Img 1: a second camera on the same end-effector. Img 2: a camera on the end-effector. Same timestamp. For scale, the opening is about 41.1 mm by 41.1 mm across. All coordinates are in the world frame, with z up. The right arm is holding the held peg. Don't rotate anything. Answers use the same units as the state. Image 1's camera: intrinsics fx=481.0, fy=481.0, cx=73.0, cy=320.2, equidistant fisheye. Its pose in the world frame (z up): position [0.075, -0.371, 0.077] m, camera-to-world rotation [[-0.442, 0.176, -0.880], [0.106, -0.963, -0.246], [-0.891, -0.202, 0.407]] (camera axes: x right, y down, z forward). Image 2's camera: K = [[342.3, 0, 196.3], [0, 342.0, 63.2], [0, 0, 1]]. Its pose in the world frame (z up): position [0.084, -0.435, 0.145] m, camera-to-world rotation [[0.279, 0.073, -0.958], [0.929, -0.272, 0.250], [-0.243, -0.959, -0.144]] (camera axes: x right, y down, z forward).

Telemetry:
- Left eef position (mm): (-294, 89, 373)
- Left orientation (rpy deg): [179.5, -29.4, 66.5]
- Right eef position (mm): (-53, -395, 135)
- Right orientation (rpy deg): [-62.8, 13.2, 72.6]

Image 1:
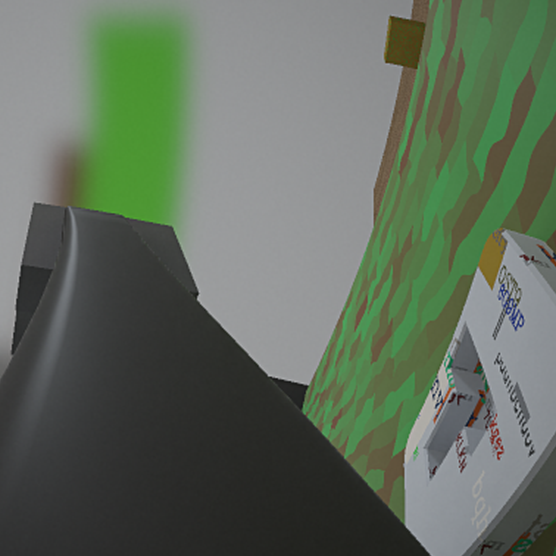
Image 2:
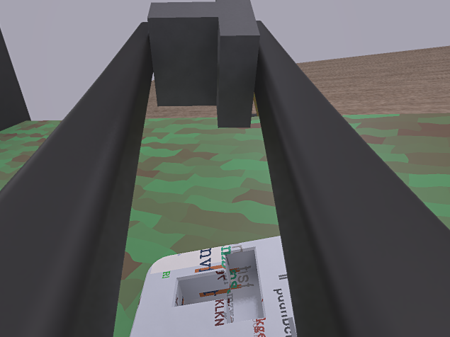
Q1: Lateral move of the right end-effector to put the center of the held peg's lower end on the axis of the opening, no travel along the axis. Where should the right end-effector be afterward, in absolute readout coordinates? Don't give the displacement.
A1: (-60, -409, 135)
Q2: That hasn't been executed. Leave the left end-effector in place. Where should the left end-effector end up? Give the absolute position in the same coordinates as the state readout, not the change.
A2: (-294, 89, 373)
